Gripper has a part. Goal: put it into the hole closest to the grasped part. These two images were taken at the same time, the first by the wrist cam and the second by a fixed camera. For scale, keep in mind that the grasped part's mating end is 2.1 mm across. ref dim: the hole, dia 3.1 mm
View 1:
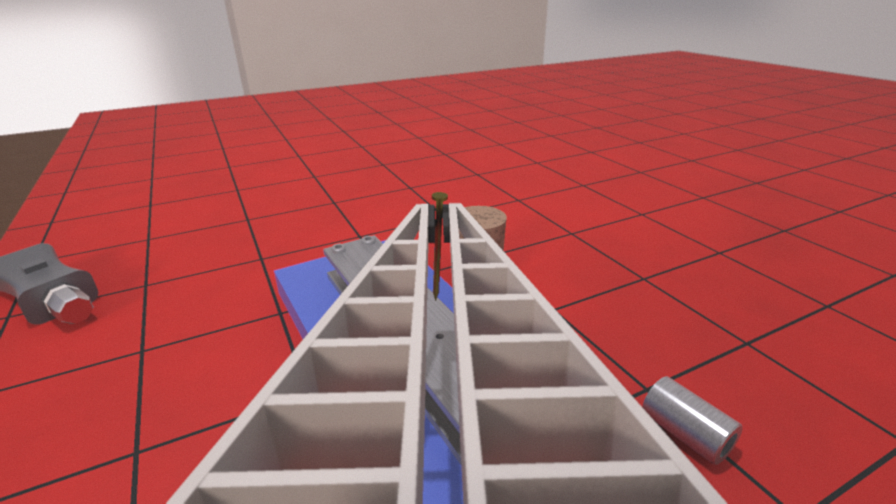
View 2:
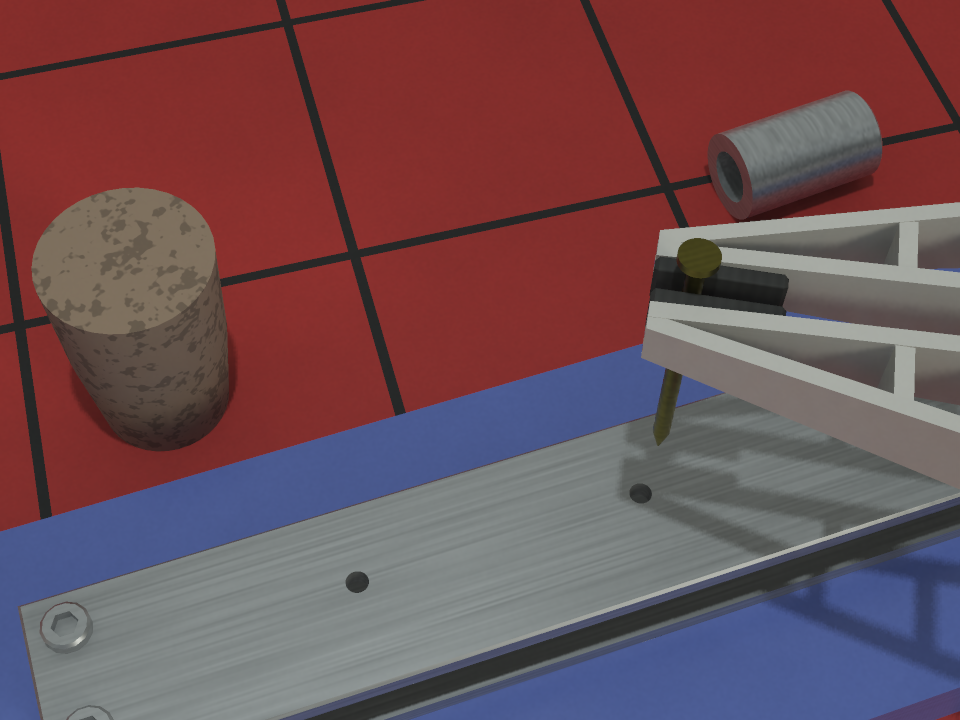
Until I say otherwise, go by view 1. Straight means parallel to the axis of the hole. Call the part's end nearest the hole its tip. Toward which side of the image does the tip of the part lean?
Left

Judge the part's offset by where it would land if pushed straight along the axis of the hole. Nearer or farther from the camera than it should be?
nearer

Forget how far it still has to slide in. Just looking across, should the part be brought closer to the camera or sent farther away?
farther away

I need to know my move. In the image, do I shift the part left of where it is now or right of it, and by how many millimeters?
Right of it, 1.1 mm

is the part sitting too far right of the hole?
no
